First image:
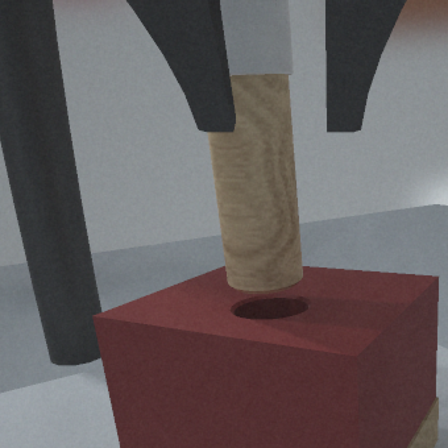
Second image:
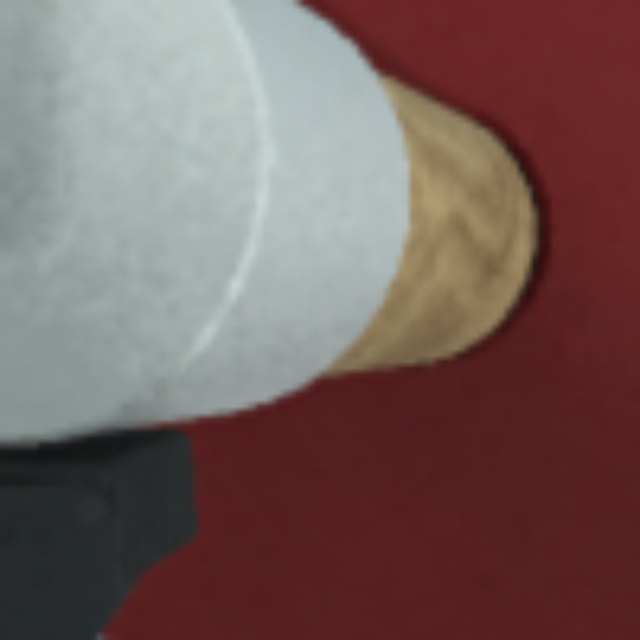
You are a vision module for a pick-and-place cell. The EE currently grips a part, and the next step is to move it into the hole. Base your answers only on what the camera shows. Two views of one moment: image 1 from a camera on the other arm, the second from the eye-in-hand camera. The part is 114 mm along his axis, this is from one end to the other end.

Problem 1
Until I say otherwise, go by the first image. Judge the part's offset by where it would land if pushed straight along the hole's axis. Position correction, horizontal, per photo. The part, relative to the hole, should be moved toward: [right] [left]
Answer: Right
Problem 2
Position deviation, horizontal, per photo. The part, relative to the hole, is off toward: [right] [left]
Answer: Left
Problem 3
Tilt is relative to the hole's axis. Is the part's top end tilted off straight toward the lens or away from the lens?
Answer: Toward the lens, 4 degrees.
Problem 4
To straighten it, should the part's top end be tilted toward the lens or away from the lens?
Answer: Away from the lens, 4 degrees.
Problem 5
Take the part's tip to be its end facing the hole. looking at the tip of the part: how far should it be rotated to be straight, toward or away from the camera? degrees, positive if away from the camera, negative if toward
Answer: -4°
